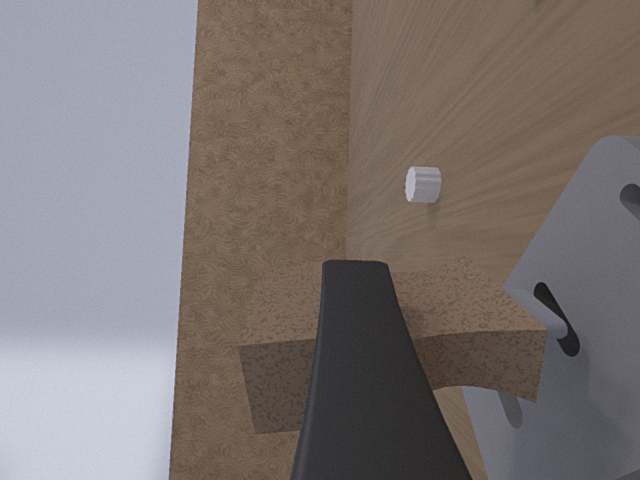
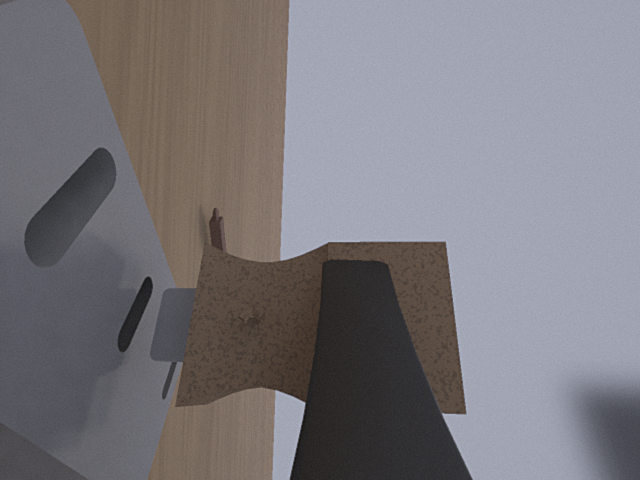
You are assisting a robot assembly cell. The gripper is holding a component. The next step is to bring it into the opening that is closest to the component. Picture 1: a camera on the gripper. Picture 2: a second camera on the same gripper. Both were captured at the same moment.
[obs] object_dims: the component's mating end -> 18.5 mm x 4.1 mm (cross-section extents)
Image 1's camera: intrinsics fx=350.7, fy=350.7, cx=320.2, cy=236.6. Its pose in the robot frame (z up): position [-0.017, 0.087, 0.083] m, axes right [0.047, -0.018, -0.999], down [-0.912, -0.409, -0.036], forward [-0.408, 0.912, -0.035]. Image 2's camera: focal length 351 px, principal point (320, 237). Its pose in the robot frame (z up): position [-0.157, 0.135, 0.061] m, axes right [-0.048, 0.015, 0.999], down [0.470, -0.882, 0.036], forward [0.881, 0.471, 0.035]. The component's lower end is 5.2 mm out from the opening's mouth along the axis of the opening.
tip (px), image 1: (542, 311)
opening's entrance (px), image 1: (554, 316)
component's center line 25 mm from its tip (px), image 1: (441, 320)
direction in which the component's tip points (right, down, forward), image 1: [1.00, -0.09, 0.00]
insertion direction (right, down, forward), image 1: [1.00, 0.04, 0.04]
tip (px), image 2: (160, 323)
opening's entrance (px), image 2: (136, 311)
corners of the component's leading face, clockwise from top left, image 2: (163, 288), (171, 292), (156, 359), (148, 358)
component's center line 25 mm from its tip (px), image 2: (256, 324)
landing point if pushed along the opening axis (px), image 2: (139, 322)
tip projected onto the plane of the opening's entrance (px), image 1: (563, 312)

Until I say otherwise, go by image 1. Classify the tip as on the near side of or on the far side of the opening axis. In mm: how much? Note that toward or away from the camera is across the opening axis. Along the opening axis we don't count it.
3.3 mm to the near side

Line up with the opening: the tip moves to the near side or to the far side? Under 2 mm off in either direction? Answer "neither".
far side

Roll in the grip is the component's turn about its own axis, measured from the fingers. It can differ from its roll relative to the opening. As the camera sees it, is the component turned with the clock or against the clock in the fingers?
against

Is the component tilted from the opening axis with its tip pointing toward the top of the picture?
yes

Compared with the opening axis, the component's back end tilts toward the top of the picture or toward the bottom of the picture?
down

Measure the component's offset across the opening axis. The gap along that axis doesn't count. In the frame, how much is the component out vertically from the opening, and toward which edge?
1.3 mm, toward the top edge

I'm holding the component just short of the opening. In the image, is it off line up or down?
up

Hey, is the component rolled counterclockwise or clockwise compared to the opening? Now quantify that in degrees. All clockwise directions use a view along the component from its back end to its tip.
23° counterclockwise

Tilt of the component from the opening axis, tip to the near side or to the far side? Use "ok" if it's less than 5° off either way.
ok

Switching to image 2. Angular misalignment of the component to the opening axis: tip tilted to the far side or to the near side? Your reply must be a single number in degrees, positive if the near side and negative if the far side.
-8
